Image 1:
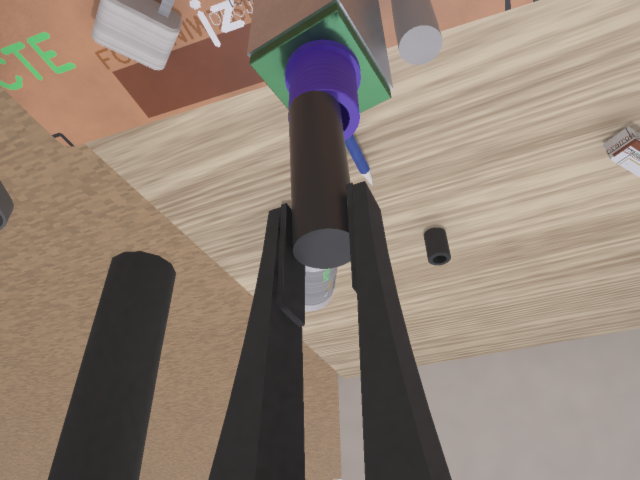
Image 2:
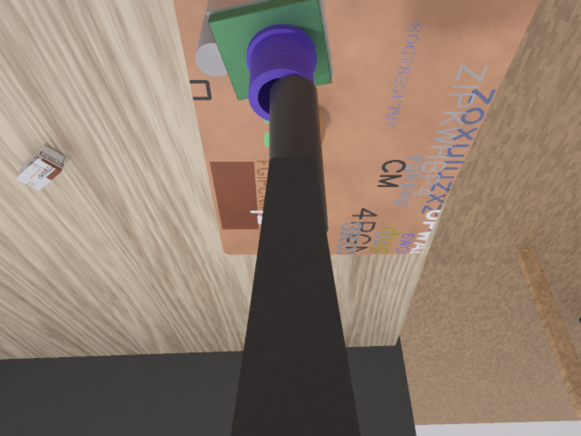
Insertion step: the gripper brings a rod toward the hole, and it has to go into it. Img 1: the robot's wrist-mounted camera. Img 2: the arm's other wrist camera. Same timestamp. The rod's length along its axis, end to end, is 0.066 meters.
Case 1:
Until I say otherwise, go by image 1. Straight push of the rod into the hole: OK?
Not yet. Tilt the rod's tail end 3 degrees to the left, pivoting on its leading end. Move the rod 3.6 mm to the right and 4.0 mm away from the viewer. Then push it straight in.
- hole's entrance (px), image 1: (324, 119)
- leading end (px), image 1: (314, 112)
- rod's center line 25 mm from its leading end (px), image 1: (318, 157)
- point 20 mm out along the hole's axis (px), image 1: (325, 155)
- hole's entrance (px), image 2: (281, 98)
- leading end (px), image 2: (293, 95)
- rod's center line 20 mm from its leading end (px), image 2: (294, 130)
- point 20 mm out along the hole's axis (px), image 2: (281, 131)
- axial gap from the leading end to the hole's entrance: 0.7 mm
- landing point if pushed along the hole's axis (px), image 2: (293, 94)
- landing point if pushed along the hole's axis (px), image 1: (314, 111)
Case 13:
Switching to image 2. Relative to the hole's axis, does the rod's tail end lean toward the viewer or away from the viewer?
away
